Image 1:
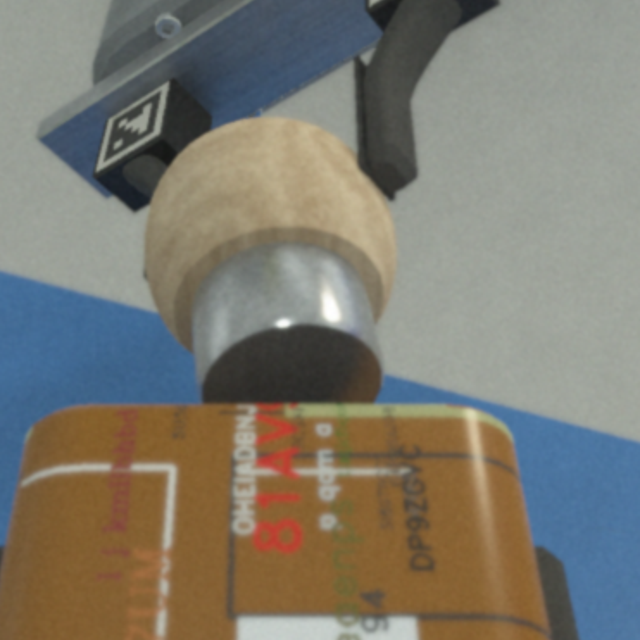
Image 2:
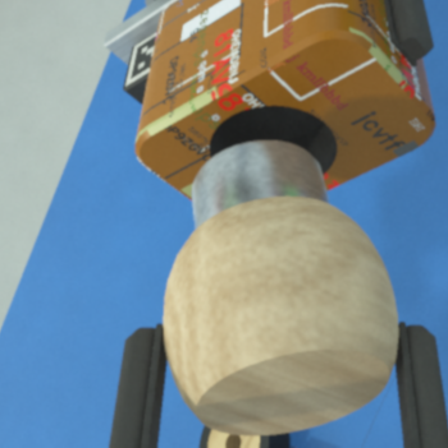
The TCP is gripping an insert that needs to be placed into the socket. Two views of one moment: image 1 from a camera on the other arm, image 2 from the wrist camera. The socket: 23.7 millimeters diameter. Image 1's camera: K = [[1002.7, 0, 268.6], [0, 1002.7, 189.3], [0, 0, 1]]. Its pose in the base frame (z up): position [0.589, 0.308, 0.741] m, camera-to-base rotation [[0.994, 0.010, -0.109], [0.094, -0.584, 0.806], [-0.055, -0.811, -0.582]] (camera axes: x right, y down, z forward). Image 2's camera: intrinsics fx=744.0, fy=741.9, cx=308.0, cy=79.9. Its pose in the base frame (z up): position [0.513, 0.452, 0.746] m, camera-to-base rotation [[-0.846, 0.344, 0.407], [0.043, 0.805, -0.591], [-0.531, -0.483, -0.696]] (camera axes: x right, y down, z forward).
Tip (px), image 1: x=292, y=388
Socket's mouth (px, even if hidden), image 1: x=292, y=485
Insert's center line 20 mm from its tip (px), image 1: x=273, y=273
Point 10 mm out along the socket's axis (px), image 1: x=291, y=408
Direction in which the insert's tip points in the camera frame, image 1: [0.10, 0.61, -0.79]
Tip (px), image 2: x=256, y=180
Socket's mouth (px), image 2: x=273, y=150
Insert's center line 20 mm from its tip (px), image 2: x=275, y=283
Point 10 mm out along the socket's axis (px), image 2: x=272, y=193
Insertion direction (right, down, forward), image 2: [-0.02, -0.68, 0.73]
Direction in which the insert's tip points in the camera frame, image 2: [-0.19, -0.70, 0.69]
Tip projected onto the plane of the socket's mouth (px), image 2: x=258, y=138
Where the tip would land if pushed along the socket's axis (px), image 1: x=293, y=465
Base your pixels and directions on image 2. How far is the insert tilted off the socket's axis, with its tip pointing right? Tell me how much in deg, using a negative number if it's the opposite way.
-10
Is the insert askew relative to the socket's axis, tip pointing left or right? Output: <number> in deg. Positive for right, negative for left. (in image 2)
-10
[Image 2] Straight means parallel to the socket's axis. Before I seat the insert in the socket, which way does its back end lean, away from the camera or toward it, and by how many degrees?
Away from the camera, by 2 degrees.
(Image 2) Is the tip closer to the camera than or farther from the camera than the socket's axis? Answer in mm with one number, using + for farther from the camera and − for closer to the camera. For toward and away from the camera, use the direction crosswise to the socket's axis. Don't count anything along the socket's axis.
-3.3
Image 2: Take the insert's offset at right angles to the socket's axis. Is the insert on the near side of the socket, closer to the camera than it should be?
Yes
